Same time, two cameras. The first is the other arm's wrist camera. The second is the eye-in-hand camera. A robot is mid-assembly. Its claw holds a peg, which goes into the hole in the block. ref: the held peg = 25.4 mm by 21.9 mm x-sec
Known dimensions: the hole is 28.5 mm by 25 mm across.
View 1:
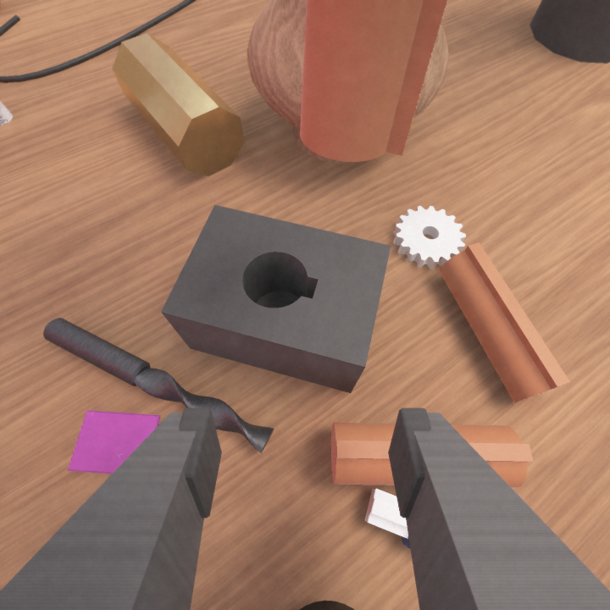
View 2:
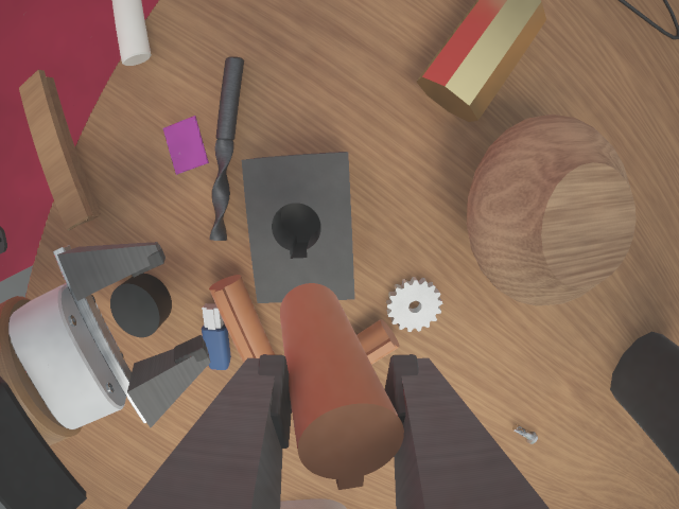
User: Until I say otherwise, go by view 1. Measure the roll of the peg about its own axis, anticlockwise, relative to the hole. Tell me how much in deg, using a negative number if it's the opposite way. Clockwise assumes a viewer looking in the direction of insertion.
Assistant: -3
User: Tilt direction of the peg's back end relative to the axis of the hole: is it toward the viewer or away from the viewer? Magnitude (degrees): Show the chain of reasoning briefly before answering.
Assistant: If it were straight, the peg would be seen about 51° from end-on
It's seen about 62° from end-on
Its back end leans 62 - 51 = 11° away from the viewer, so its tip points toward the viewer
=> 11° away
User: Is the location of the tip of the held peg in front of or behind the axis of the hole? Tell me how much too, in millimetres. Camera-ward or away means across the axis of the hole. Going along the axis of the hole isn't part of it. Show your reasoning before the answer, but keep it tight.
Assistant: View 1: tip at [345, 136], hole at [275, 278]
View 2: tip at [310, 311], hole at [296, 227]
Let g be the gap along the axis, d the offset away from view 1's camera, and s the offset to the right in view 1
s ≈ 20.2 mm
In view 1 it looks 32.4 mm out along the axis: 0.51 g + 0.85 d - 0.12 s = 32.4
In view 2 it looks 24.5 mm out along the axis: 0.24 g - 0.7 d + 0.67 s = 24.5
Solving: g = 60.1 mm, d = 4.9 mm
=> 4.9 mm behind
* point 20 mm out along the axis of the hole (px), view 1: [271, 248]
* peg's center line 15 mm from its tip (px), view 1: [355, 67]
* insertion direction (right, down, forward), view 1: [-0.01, 0.44, 0.90]
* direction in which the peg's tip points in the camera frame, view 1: [-0.06, 0.60, 0.80]
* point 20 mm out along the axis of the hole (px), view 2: [291, 237]
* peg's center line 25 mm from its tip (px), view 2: [320, 345]
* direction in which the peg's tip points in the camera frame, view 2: [-0.19, -0.26, 0.95]
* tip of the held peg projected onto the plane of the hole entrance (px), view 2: [318, 261]
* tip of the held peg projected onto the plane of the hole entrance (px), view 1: [327, 268]
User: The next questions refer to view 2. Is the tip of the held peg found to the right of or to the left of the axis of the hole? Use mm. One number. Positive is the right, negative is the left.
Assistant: 15.9
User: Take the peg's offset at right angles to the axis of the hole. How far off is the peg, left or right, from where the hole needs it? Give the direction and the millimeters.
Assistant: 15.9 mm right
